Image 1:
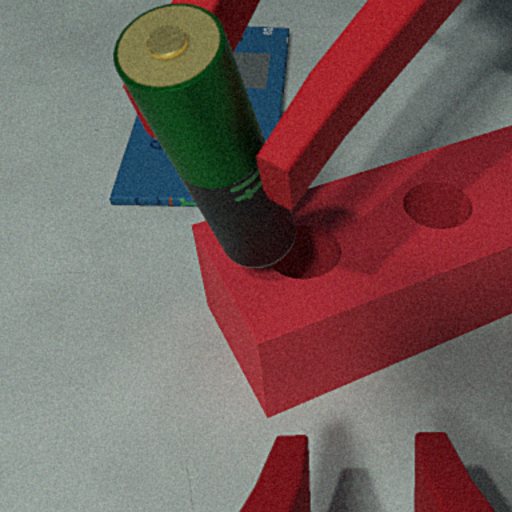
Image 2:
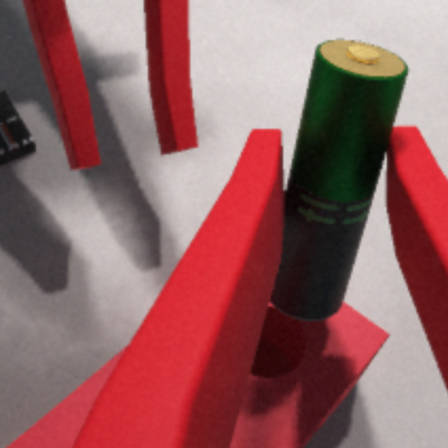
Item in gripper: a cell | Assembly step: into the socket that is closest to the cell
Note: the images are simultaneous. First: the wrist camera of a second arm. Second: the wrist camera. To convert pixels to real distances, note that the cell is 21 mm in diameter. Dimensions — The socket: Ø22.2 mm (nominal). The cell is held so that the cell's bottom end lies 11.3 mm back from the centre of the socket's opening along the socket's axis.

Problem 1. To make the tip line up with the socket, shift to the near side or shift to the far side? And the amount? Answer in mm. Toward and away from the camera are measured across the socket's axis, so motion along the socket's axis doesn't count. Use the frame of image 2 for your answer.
near side, 11.7 mm
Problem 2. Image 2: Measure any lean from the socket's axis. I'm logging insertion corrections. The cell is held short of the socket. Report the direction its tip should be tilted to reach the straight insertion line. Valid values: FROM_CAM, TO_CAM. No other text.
FROM_CAM
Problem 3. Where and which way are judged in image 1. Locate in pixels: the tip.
[259, 234]
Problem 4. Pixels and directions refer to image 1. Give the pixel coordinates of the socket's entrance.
[303, 251]
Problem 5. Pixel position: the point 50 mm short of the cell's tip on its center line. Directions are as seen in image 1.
[202, 116]
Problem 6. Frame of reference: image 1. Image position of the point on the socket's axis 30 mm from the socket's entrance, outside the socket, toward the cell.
[300, 169]
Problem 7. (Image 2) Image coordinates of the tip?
[304, 294]
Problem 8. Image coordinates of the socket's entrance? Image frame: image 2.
[265, 340]
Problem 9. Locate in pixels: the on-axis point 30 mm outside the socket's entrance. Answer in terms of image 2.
[283, 290]
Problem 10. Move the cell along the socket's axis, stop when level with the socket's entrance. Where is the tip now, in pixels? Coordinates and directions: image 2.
[296, 313]
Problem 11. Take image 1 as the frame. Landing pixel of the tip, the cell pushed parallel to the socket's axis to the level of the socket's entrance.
[261, 263]
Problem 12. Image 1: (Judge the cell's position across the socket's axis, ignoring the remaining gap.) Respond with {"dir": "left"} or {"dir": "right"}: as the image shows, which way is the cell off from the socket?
{"dir": "left"}
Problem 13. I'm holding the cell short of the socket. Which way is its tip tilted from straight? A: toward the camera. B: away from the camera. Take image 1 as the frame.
B
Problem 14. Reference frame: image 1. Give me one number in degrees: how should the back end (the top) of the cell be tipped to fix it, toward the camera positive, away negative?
-16°
